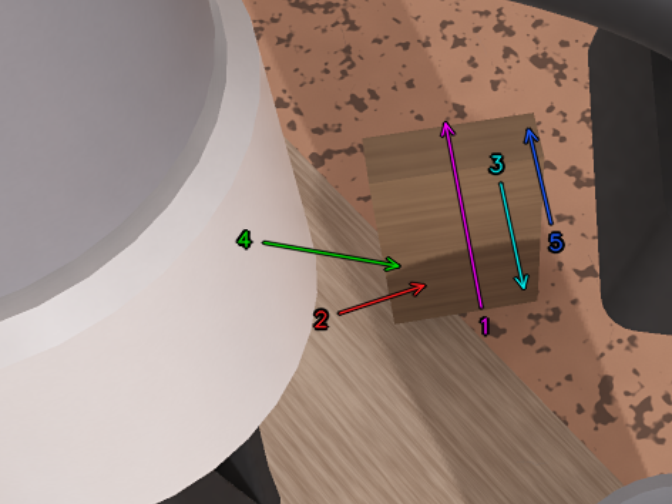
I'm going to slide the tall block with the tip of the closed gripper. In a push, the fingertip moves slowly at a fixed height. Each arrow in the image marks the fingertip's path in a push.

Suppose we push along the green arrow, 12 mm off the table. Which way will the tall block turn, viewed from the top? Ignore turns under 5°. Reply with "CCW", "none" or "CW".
none
